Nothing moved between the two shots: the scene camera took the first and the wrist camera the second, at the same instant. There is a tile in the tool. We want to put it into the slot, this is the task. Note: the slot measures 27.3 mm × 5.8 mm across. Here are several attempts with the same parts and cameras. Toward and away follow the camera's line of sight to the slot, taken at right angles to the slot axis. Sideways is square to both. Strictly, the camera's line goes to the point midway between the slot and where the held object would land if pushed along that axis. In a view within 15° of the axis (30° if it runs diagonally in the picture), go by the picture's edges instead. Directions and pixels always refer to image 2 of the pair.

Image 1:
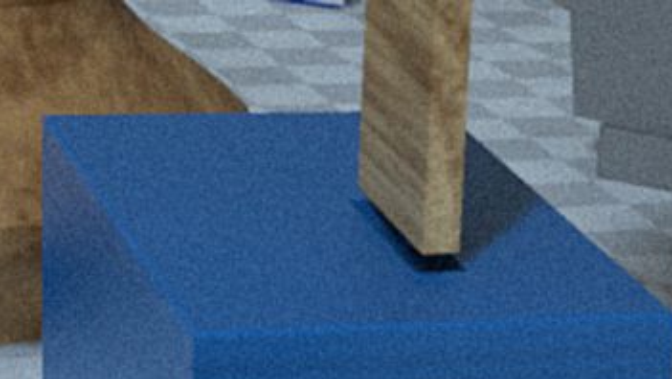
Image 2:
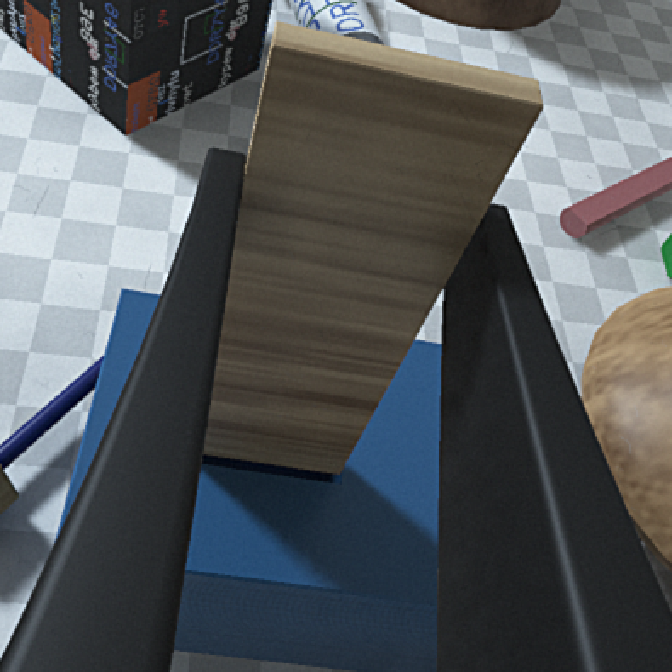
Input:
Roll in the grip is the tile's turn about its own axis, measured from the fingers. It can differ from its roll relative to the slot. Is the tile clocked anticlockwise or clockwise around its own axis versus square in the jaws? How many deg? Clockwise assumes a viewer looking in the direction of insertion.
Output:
0°

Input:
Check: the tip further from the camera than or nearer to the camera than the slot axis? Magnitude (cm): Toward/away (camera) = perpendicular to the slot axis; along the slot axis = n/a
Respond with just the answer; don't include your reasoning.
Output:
0.0 cm

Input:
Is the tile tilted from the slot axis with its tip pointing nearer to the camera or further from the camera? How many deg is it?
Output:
0°

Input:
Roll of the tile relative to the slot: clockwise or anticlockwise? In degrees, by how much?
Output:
0°

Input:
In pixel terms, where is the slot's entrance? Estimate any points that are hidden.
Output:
x=264, y=457

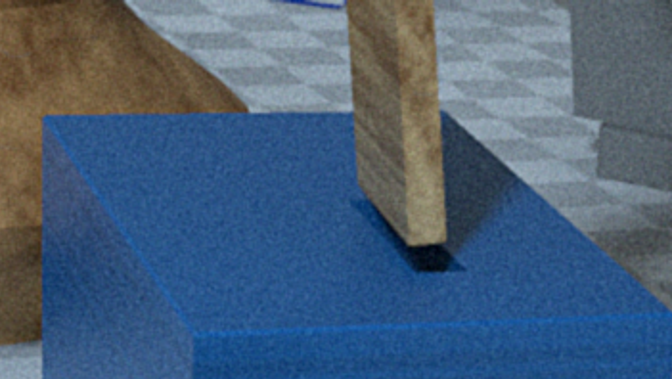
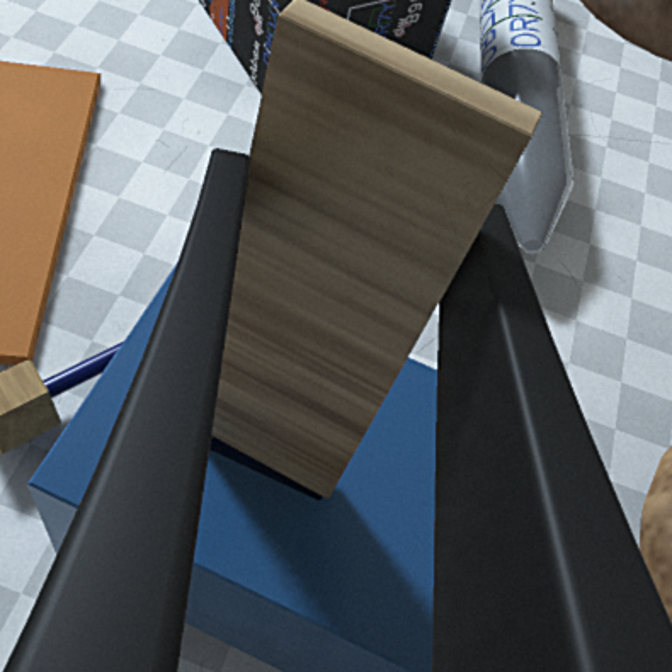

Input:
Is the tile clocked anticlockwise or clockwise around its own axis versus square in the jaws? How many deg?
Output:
clockwise, 22°

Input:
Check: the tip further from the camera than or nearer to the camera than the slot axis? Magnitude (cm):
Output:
0.0 cm

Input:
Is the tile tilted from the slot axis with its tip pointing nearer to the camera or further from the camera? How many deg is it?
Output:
nearer, 5°

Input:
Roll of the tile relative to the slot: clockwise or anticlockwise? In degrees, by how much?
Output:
clockwise, 3°

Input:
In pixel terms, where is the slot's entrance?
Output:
x=253, y=452

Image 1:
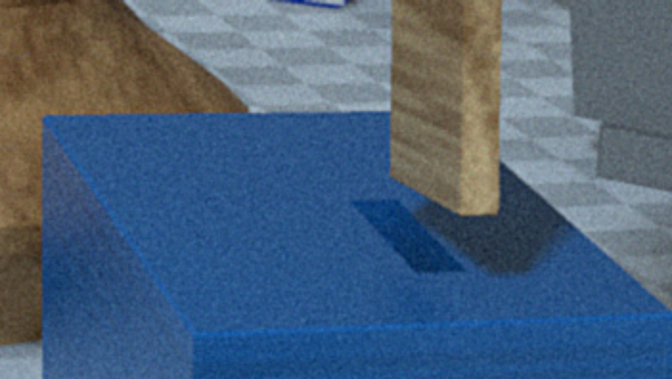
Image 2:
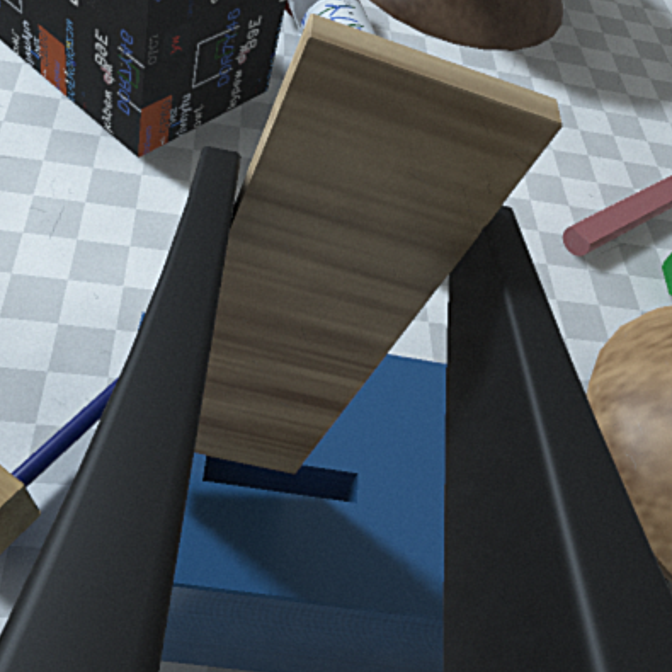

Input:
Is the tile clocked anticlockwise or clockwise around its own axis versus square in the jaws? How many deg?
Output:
0°

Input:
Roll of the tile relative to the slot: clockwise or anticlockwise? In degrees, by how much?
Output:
0°

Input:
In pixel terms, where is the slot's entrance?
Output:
x=282, y=477

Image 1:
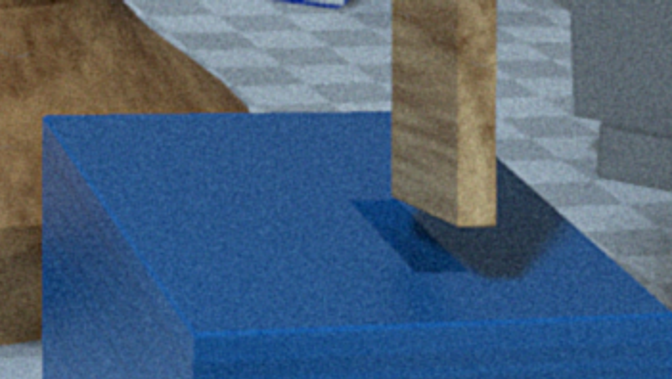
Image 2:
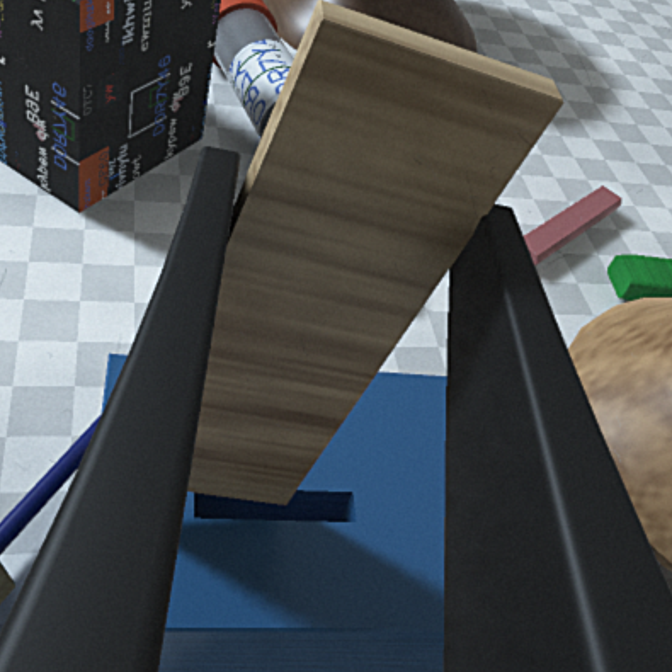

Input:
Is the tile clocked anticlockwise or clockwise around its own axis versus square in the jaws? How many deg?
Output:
anticlockwise, 6°

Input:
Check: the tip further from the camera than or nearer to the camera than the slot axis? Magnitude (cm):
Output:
nearer, 0.3 cm

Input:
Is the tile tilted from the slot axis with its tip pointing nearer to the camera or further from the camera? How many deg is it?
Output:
nearer, 2°

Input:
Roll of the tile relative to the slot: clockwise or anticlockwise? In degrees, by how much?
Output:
clockwise, 1°

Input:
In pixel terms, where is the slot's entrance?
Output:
x=276, y=504

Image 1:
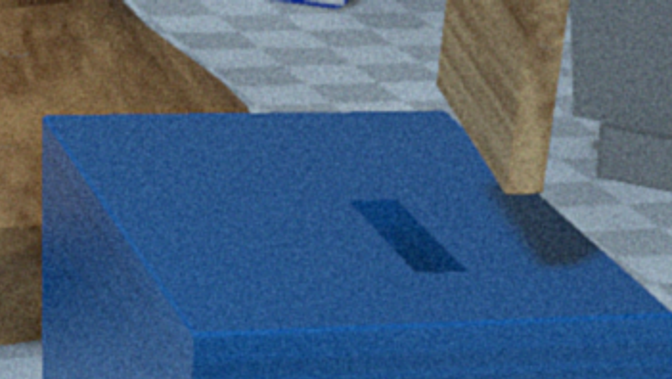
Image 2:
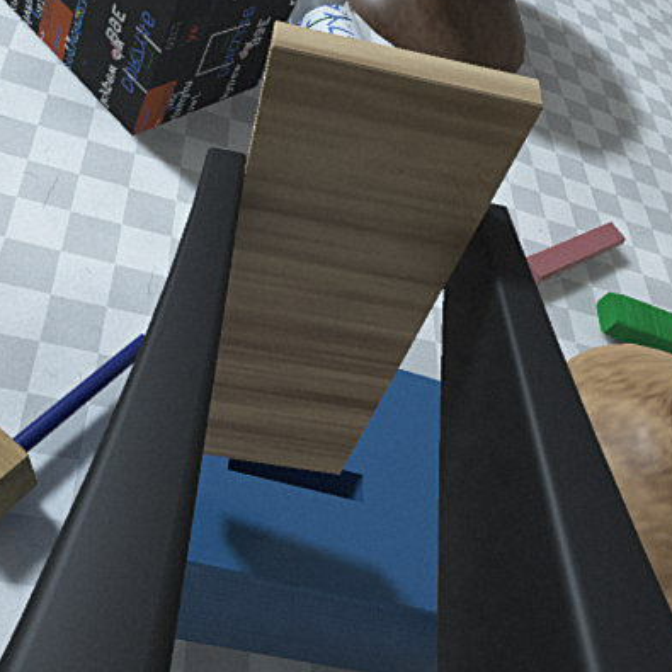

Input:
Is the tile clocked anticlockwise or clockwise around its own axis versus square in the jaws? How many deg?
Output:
0°

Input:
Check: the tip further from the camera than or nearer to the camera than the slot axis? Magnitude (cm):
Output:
nearer, 1.0 cm

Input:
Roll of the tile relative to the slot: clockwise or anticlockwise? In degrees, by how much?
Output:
0°

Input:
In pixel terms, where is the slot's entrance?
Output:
x=297, y=472

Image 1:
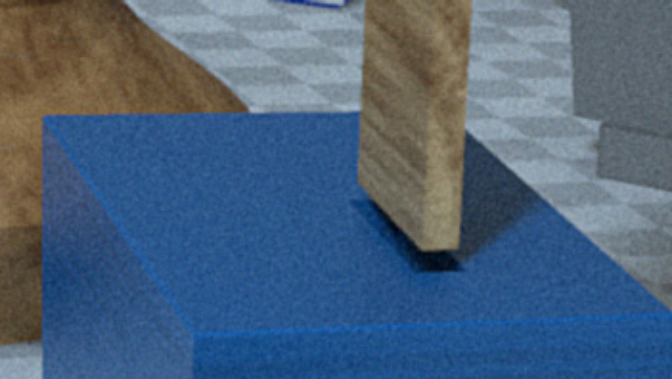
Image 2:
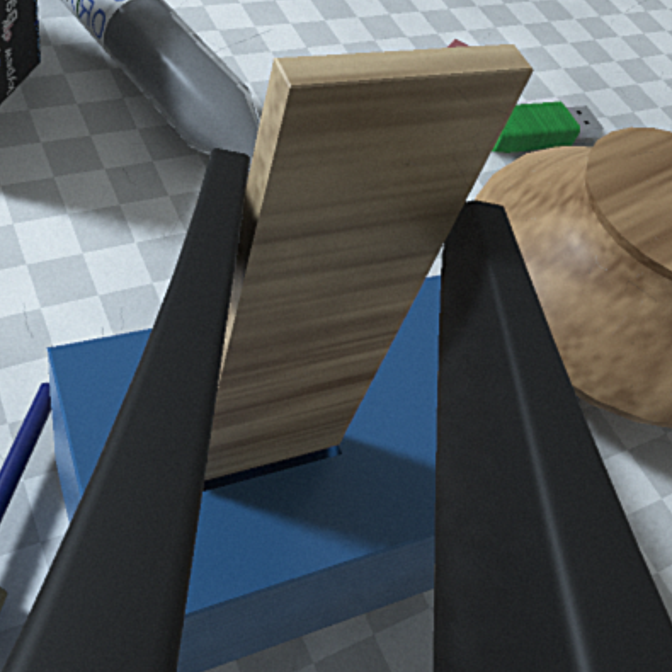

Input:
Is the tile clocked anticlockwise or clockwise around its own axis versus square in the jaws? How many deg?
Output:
anticlockwise, 25°

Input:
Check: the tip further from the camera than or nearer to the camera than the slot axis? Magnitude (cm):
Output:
0.0 cm

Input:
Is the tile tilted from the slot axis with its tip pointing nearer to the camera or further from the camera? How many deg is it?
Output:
0°

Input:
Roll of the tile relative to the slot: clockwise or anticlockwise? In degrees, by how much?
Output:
0°

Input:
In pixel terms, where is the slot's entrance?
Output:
x=263, y=458
